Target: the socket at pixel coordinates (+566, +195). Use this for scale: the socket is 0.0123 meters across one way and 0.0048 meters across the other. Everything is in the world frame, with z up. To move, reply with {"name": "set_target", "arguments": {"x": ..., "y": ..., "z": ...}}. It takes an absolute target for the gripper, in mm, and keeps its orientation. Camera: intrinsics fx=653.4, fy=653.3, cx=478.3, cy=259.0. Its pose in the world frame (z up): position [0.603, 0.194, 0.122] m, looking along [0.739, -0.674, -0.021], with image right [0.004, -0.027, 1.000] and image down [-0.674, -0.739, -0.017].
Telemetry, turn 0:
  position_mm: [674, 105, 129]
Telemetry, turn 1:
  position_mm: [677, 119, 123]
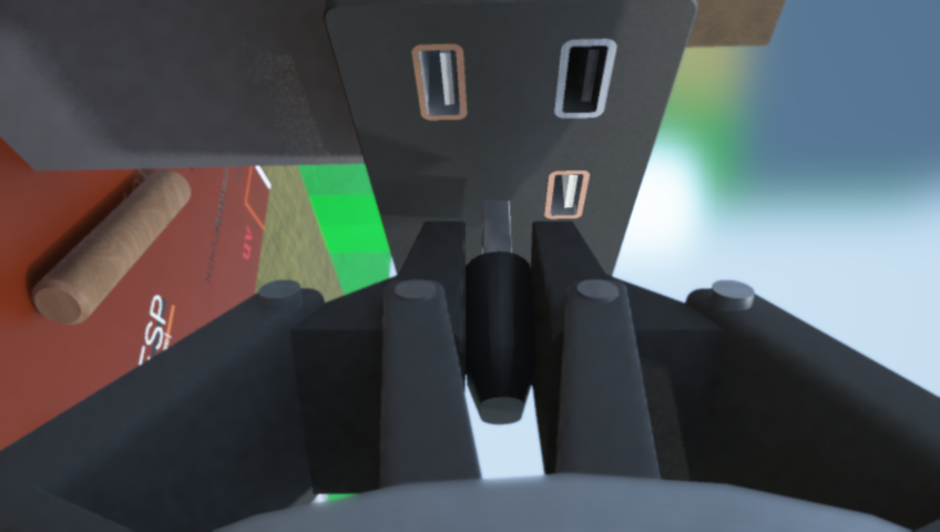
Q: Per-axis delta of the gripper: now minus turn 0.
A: [3, 14, -6]
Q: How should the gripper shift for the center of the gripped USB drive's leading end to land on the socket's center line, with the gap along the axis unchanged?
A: {"name": "set_target", "arguments": {"x": 677, "y": 120, "z": 135}}
